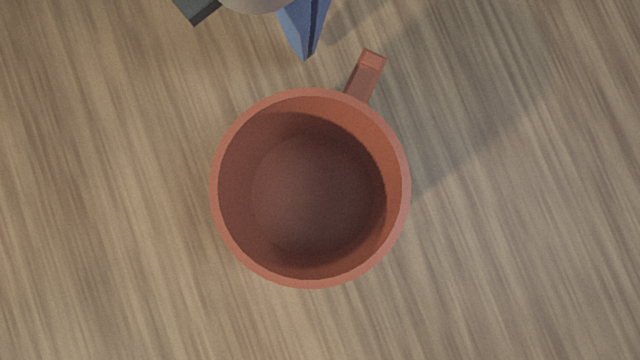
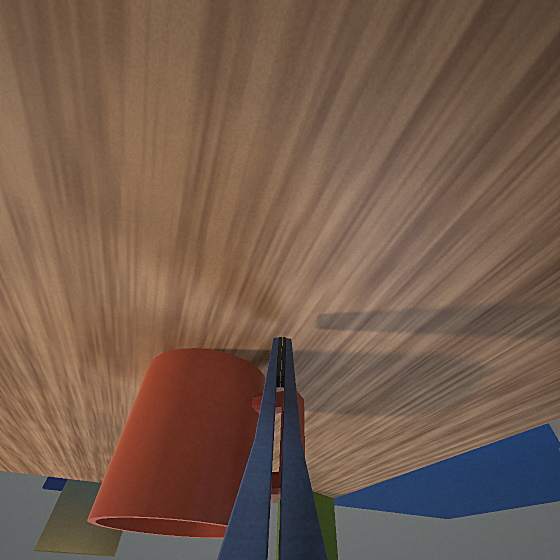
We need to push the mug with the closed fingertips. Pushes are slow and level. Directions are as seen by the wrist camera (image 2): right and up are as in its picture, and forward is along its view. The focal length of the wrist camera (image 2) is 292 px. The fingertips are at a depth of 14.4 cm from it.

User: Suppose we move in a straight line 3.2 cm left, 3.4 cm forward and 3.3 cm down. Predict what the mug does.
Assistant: It slides along with almost no turn.

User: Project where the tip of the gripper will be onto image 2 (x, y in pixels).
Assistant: (228, 385)

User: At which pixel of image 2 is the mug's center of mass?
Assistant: (204, 430)
